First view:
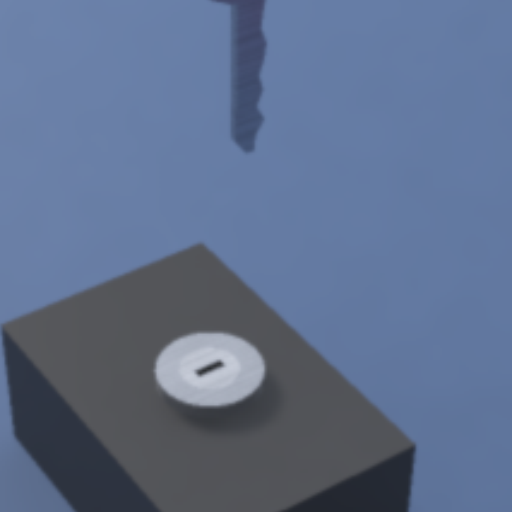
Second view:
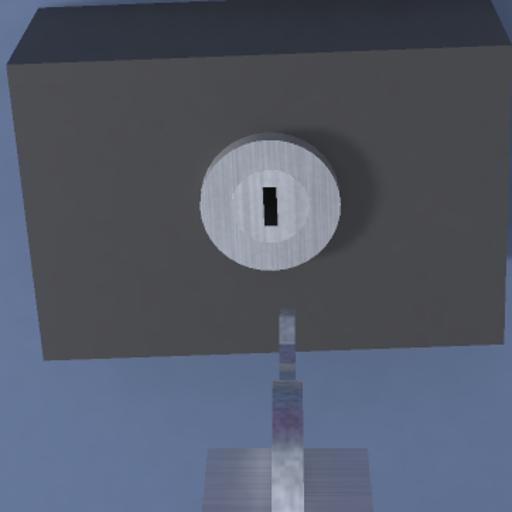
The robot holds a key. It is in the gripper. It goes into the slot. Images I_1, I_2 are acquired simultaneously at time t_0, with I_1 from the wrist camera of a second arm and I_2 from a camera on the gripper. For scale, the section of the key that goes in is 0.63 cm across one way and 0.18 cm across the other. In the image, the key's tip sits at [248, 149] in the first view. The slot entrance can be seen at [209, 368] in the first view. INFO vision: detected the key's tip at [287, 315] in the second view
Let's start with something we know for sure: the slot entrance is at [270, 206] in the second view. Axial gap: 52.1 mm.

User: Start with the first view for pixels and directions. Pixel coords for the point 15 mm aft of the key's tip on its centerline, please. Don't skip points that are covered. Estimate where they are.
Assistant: [248, 78]

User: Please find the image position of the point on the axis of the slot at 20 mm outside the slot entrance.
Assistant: [209, 291]

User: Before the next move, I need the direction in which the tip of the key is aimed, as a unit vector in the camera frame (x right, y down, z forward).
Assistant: [0.02, 0.73, 0.68]

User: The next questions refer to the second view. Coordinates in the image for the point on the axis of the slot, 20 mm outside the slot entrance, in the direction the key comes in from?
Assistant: [269, 259]

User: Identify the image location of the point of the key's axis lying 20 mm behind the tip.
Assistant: [287, 396]

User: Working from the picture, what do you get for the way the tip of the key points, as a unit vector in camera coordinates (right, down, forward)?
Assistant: [0.00, -0.44, 0.90]

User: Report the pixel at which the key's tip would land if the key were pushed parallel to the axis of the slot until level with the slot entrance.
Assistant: [287, 164]

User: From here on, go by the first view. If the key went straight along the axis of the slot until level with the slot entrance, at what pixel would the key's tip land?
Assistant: [245, 363]

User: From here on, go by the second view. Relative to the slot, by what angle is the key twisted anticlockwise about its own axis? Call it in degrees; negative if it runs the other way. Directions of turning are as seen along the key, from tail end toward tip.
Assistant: -2

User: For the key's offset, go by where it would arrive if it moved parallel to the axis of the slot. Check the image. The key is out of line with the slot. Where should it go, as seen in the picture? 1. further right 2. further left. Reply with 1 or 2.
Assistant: 2

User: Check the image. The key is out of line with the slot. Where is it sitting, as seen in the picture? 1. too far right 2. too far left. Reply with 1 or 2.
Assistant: 1

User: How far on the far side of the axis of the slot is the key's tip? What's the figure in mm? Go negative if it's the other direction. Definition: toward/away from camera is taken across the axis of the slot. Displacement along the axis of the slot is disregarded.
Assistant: -7.0

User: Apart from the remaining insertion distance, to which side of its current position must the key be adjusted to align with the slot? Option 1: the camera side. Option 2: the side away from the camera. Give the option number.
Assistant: 2
